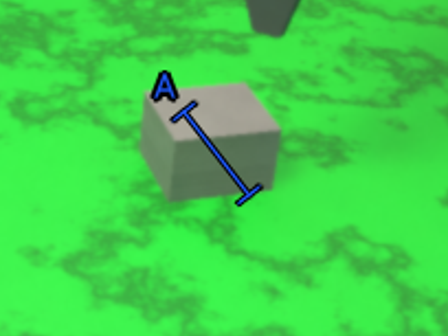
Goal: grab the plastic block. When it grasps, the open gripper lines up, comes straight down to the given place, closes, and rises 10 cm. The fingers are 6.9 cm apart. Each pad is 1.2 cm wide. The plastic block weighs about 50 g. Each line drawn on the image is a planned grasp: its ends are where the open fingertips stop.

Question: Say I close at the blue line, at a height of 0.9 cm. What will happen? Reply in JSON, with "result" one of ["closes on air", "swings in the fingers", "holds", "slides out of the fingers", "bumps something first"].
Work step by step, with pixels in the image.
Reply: Open fingertips: [183, 111] and [248, 195]
Way in: clear.
The fingers overlap it by 2.0 cm from their tips.
Width at the pads: 4.1 cm
Once gripped, the pads press on it head-on.
Weight: about 50 g
Center of mass: [208, 140], 0.4 cm horizontally from the middle of where it's gripped
The pads can hold that.
Answer: {"result": "holds"}
